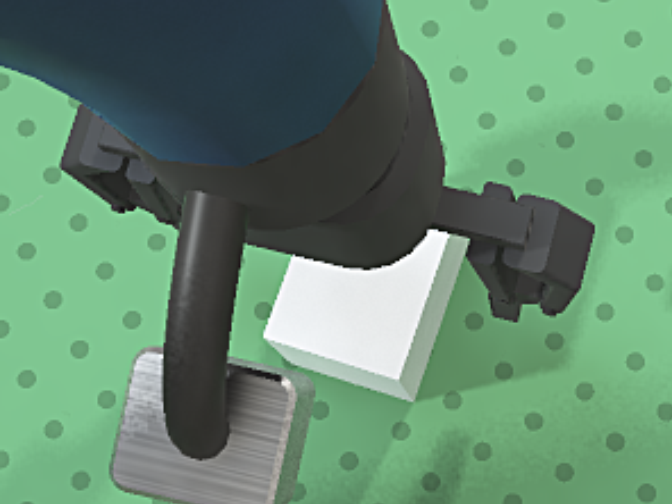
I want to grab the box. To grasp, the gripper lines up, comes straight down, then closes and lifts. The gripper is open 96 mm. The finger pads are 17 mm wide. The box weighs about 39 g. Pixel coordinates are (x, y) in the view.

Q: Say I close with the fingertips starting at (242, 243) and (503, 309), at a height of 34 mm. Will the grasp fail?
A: No.
